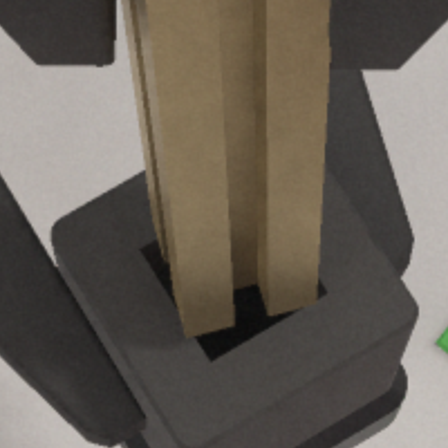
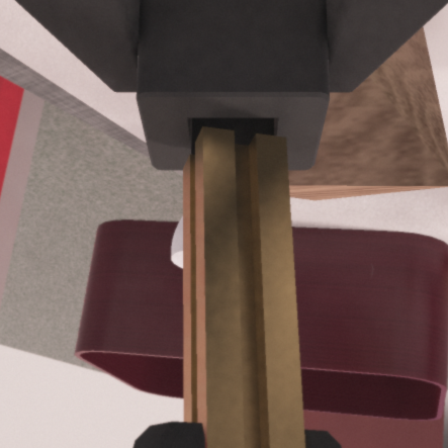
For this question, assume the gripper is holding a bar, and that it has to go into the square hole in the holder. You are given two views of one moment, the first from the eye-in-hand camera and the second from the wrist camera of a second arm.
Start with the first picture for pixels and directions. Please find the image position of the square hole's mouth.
[233, 271]
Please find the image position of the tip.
[233, 261]
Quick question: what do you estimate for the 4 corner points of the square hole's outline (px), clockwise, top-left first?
[139, 249], [256, 181], [328, 293], [210, 362]
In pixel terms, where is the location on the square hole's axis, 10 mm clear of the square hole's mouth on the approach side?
[235, 228]
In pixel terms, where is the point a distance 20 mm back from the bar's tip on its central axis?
[227, 135]
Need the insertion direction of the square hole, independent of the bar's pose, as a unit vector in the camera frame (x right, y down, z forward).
[0.00, 0.23, 0.97]
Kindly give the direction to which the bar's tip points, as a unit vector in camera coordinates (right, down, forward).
[0.04, 0.33, 0.94]
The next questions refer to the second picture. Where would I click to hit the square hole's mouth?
[233, 137]
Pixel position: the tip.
[233, 153]
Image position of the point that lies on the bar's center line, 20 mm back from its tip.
[237, 311]
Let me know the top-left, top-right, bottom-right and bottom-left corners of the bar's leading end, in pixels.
[202, 126], [286, 137], [260, 177], [182, 168]
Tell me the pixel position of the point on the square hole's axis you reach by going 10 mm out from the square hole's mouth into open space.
[233, 215]
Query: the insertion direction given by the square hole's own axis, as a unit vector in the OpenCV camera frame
[0.00, -0.95, 0.31]
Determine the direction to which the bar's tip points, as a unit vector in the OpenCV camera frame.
[-0.03, -0.91, 0.41]
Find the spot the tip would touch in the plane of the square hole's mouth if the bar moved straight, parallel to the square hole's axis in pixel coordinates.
[233, 137]
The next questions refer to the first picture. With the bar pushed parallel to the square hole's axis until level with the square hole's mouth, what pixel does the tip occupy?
[233, 270]
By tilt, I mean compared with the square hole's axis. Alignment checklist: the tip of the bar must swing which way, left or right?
left
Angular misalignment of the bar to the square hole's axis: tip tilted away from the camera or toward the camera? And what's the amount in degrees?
6.1° toward
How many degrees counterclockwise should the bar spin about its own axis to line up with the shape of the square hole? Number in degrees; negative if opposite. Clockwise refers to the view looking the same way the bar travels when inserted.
16.0
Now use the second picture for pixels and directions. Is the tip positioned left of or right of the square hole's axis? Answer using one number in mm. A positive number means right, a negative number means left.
0.0
